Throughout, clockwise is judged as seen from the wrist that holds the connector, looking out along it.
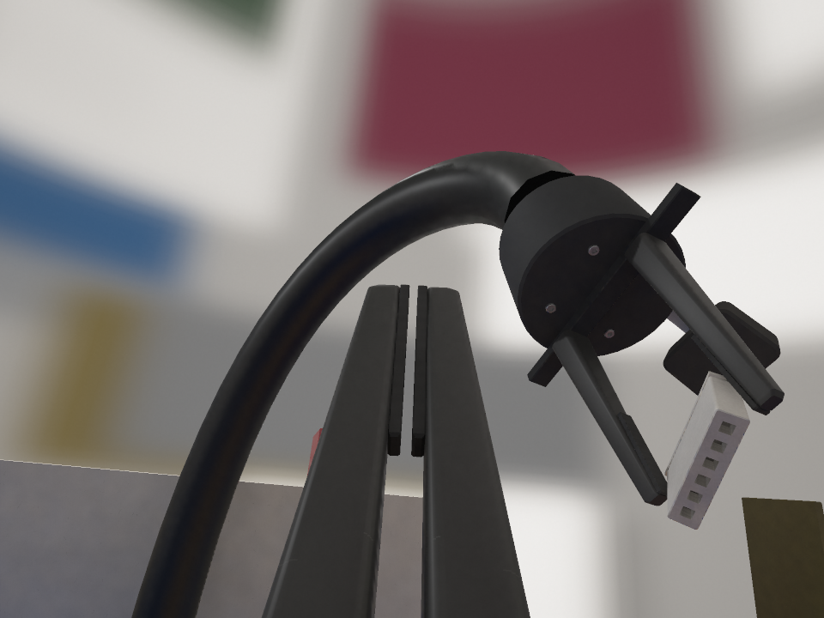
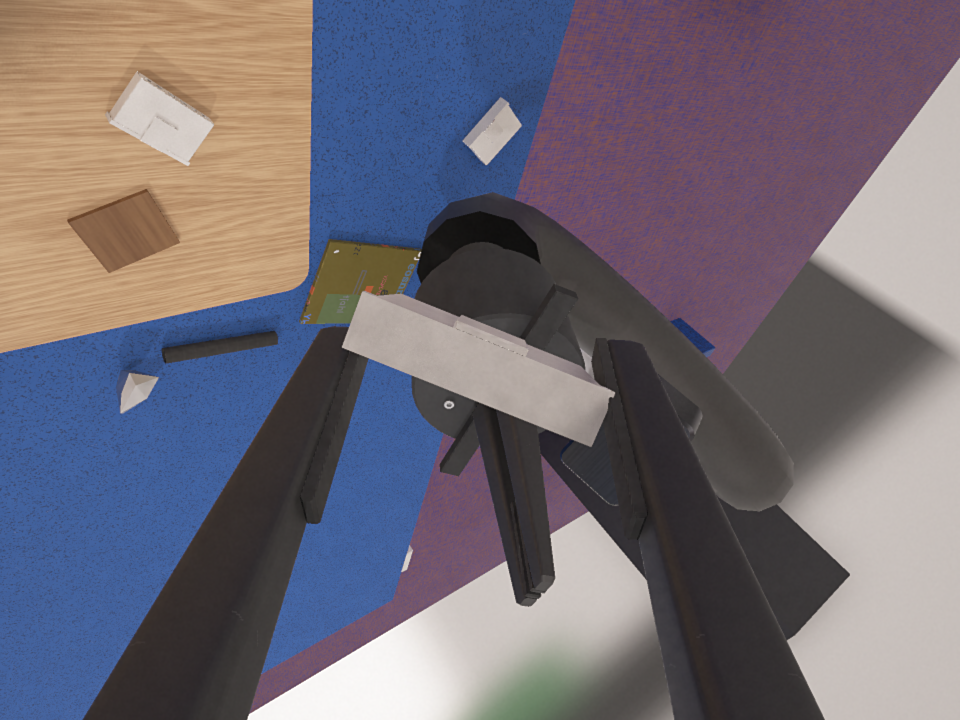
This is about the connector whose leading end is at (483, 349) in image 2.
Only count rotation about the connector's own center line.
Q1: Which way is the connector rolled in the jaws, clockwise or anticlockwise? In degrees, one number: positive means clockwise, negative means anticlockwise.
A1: 19
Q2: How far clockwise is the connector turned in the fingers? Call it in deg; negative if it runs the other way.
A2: 19
